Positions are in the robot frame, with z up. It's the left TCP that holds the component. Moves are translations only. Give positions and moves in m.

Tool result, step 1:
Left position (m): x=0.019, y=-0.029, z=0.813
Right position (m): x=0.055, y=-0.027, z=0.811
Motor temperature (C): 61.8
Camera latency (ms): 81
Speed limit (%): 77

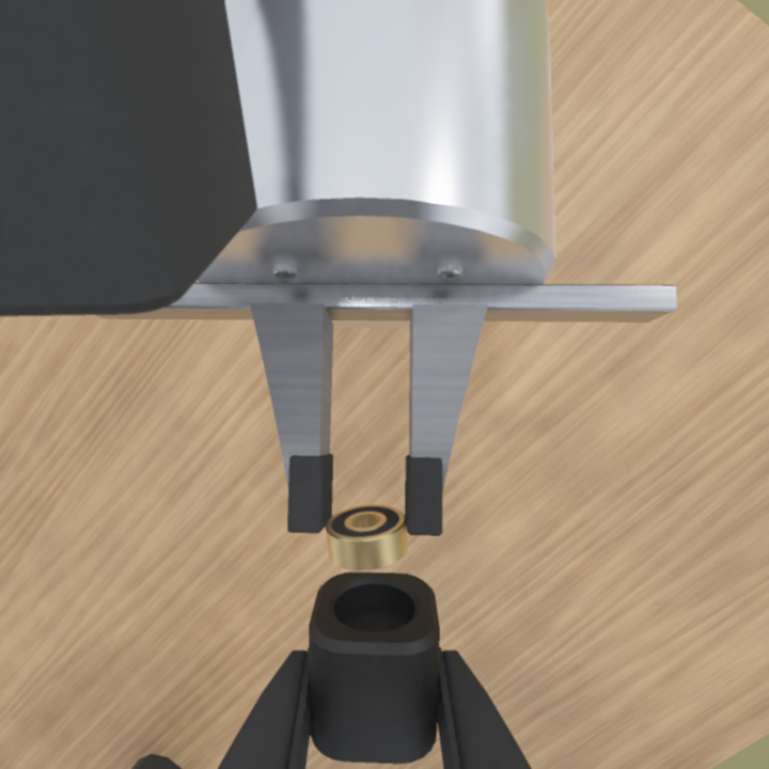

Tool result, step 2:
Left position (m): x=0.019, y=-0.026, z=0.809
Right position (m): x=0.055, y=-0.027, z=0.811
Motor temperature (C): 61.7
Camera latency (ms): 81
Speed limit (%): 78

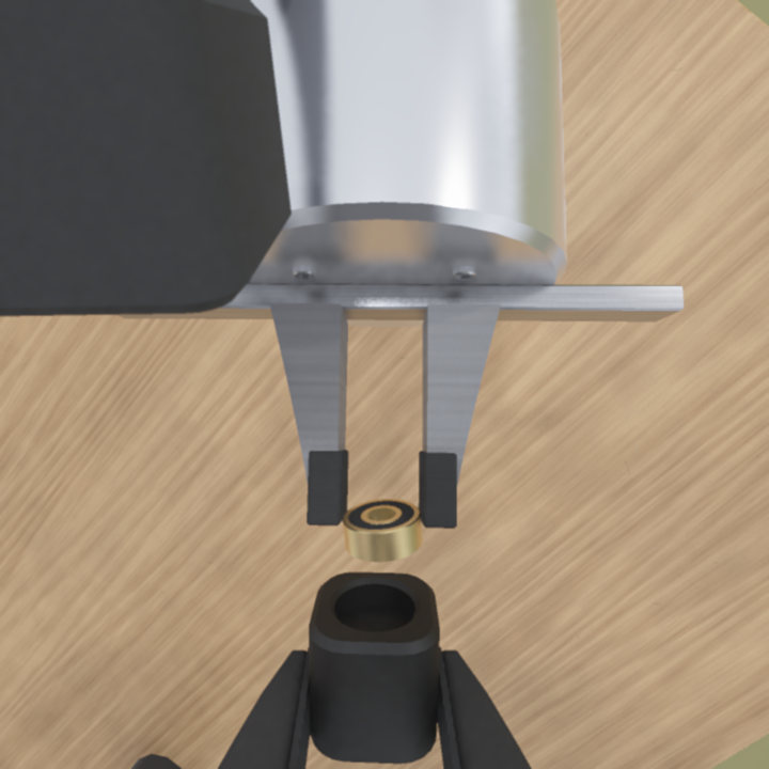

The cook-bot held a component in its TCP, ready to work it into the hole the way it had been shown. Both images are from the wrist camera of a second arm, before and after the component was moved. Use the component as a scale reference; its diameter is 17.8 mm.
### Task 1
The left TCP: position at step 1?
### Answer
x=0.019, y=-0.029, z=0.813
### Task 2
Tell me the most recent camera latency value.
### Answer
81 ms
